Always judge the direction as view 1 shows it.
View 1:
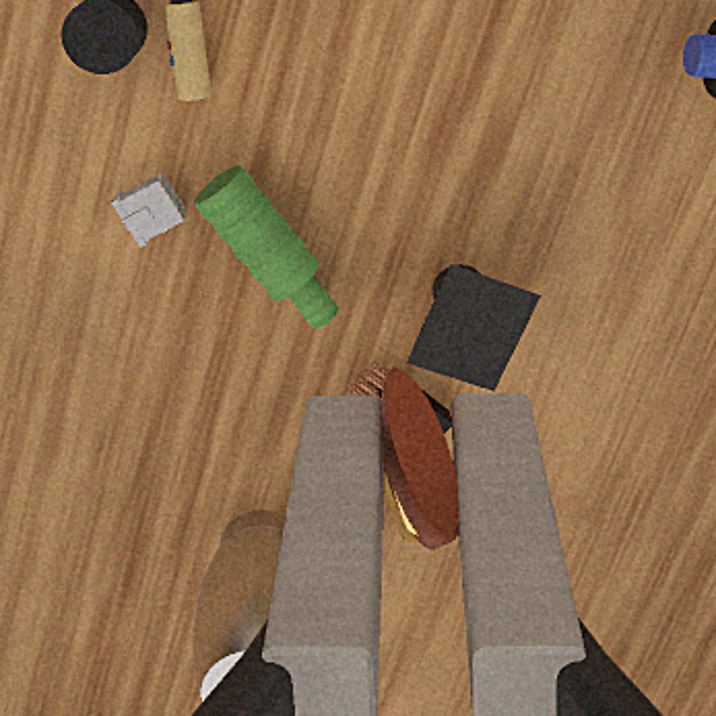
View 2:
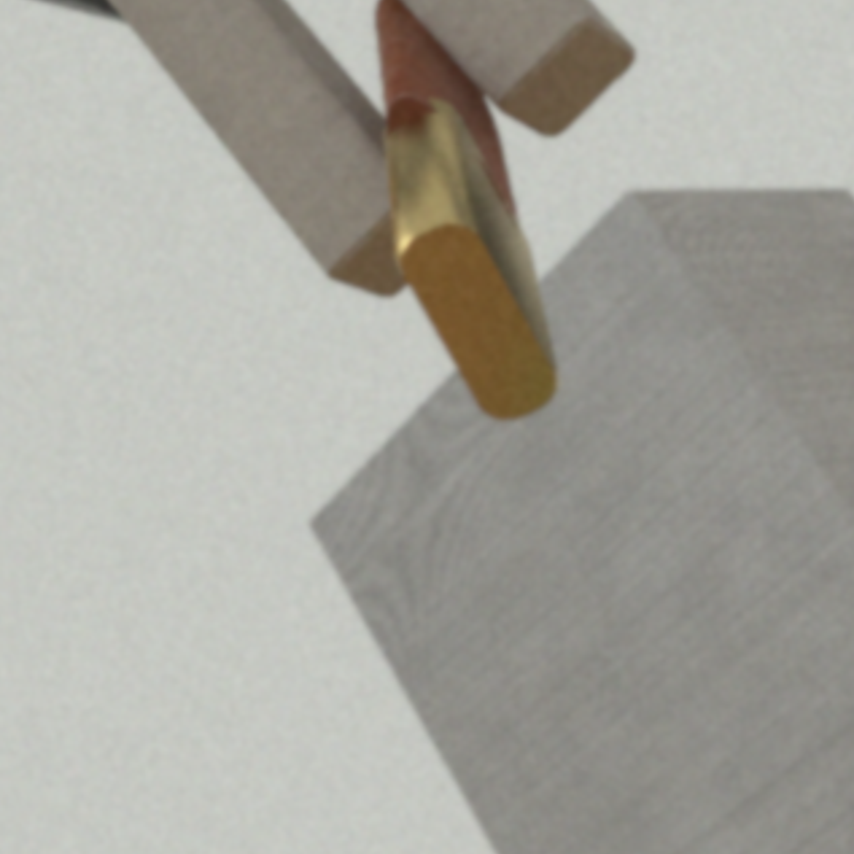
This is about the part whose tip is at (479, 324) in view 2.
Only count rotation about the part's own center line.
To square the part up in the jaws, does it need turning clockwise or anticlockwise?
clockwise
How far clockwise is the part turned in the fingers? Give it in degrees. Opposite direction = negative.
-18
